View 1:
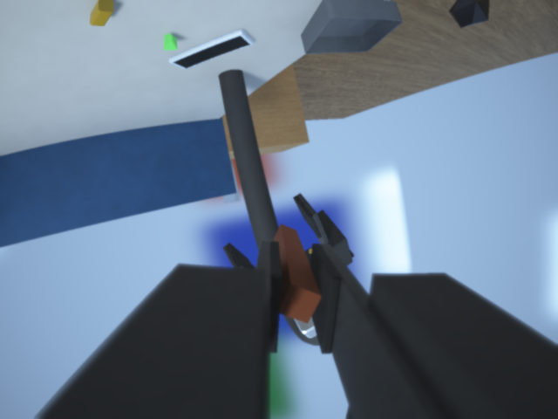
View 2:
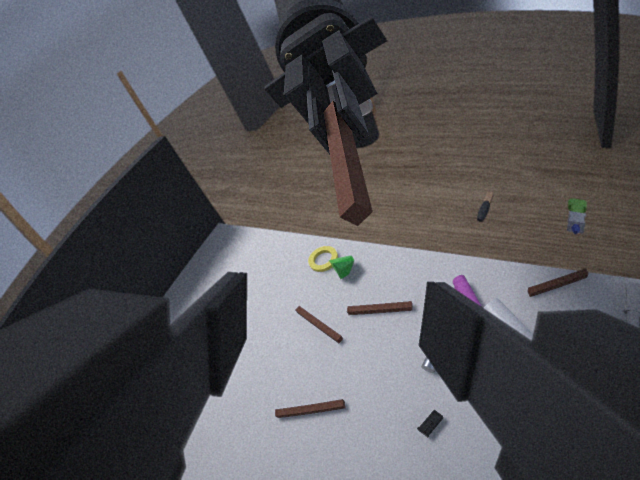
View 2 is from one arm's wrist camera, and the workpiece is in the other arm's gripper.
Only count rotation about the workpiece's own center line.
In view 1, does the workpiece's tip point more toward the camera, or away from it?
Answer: Away
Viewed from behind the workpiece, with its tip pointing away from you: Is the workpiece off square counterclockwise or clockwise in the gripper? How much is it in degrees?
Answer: 20.0° clockwise
